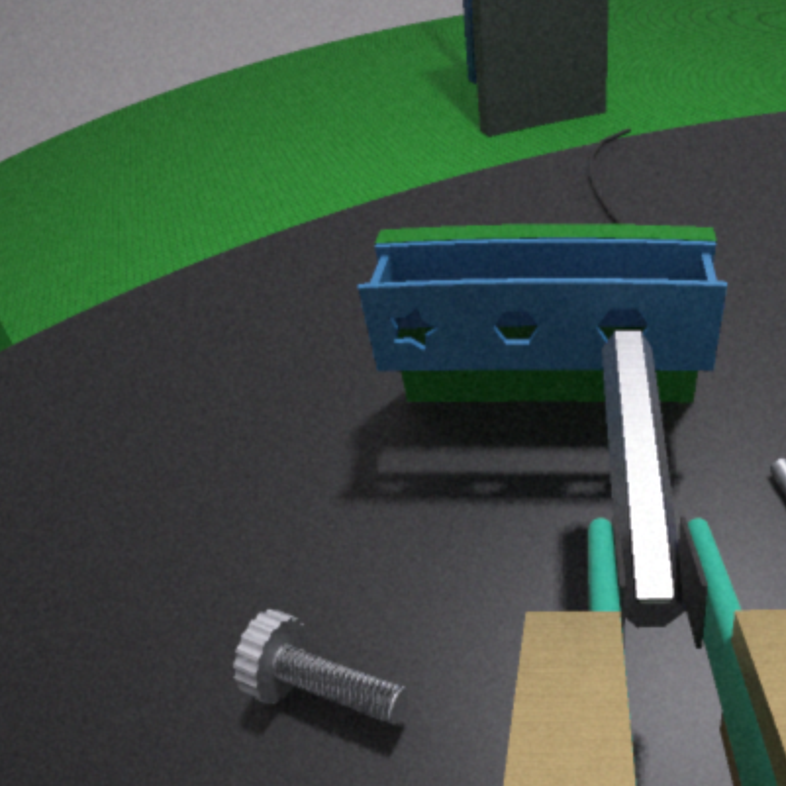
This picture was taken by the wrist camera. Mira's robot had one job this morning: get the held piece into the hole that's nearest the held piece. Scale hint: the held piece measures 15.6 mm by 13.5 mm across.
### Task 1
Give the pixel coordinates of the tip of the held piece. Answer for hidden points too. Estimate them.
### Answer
[626, 345]
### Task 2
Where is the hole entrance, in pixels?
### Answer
[623, 327]
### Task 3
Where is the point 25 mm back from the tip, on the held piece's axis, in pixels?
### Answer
[632, 401]
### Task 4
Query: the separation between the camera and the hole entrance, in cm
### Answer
24.5 cm
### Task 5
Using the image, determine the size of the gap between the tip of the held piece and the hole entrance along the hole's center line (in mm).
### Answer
16.7
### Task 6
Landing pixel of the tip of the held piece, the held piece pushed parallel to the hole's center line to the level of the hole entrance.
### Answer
[624, 315]
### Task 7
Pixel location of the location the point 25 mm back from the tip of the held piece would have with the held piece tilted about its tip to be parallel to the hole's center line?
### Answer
[630, 399]
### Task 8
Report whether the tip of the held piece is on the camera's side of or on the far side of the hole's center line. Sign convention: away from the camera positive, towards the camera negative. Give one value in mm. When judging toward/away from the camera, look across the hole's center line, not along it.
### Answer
-5.3
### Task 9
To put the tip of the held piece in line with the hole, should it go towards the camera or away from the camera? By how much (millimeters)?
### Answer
5.3 mm away
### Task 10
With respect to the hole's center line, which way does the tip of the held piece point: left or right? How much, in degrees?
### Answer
1° left
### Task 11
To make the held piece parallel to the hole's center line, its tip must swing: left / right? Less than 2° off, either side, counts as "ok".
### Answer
ok
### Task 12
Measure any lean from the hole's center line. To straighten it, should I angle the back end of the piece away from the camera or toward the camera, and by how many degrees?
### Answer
Toward the camera, 2 degrees
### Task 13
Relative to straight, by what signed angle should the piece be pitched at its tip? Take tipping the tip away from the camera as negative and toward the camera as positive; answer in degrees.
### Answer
-2°
